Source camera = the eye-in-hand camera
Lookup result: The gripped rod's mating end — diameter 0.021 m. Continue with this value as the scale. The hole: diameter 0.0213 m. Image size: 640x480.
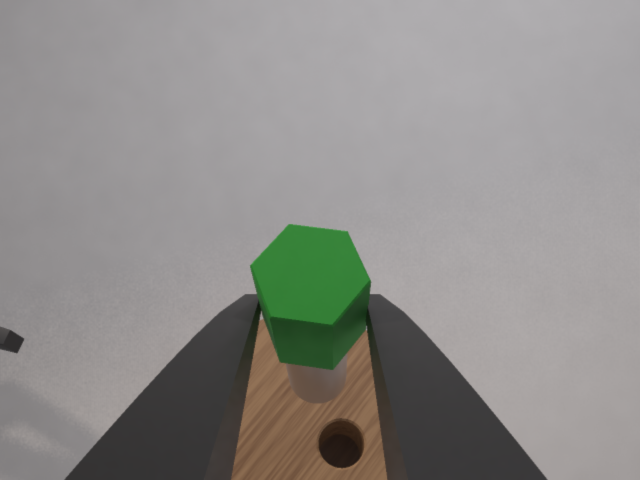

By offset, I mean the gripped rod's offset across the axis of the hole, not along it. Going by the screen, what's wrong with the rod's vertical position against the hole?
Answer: It's high
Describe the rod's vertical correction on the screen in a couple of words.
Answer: Move it down
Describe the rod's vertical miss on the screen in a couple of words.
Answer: Too far up
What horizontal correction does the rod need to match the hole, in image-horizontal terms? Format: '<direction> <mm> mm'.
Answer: right 10.8 mm
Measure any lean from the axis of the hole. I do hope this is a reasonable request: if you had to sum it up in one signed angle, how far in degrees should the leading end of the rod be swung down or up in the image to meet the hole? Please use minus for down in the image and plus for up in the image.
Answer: +3°
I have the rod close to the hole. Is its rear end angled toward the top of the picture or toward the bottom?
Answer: Top
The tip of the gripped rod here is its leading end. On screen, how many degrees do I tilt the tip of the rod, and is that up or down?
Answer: 3°, up
